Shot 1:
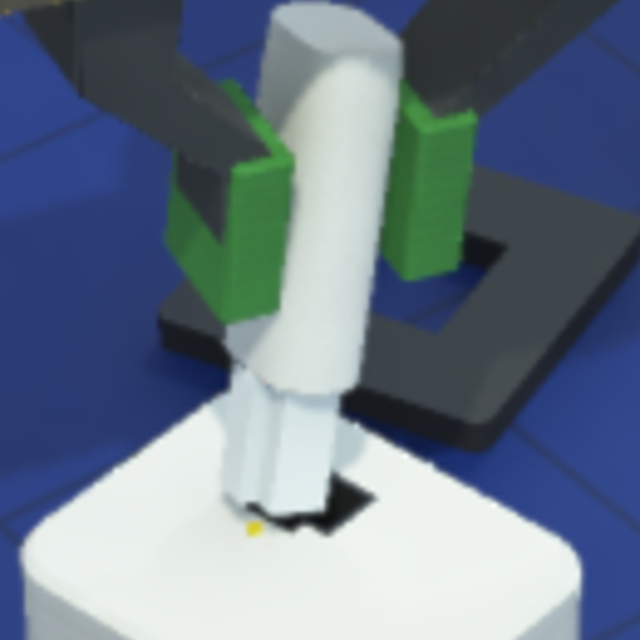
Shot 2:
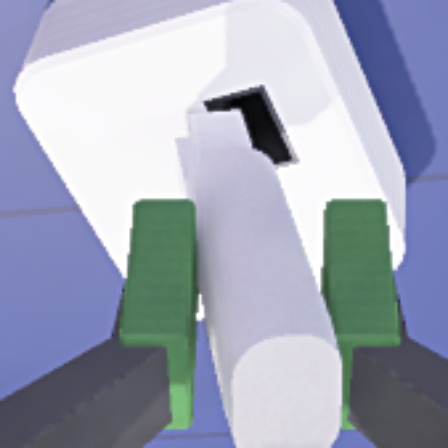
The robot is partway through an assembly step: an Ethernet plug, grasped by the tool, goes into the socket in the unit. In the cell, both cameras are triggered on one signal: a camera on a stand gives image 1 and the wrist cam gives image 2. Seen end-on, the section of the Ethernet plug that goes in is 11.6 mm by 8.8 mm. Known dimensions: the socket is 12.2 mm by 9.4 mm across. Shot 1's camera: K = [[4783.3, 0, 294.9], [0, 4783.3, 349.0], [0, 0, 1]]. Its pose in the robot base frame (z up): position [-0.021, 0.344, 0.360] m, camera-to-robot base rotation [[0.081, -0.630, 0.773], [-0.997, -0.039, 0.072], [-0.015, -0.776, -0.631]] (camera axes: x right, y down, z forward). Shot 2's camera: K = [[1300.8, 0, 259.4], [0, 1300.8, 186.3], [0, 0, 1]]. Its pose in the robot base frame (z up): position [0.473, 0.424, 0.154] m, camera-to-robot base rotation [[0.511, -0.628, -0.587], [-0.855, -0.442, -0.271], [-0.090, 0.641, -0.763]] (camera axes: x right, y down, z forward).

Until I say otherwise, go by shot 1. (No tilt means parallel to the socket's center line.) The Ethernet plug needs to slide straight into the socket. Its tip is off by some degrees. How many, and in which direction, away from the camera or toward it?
16 degrees, toward the camera.

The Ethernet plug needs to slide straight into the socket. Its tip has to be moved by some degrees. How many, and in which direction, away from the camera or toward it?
16 degrees, away from the camera.
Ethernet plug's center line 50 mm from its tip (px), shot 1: (332, 61)
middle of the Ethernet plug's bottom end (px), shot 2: (215, 150)

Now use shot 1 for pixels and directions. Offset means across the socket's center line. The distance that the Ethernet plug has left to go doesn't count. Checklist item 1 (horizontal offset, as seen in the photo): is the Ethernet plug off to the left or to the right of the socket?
Left

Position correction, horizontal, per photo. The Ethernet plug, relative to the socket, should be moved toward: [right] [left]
Right
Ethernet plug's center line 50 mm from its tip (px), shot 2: (281, 380)
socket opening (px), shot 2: (252, 132)
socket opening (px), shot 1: (307, 491)
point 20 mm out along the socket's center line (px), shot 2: (237, 232)
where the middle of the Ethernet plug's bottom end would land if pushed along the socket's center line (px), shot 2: (218, 137)

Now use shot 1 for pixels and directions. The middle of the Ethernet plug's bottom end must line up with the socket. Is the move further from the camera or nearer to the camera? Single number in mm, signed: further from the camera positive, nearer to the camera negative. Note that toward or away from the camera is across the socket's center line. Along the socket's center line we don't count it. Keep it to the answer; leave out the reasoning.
+3.0

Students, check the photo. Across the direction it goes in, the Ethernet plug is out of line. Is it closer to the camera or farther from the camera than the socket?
Closer

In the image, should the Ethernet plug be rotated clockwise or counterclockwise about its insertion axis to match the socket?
counterclockwise
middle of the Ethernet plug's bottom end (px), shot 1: (272, 490)
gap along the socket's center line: 2.8 mm
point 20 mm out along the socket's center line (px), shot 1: (304, 349)
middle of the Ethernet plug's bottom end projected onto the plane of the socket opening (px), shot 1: (273, 510)
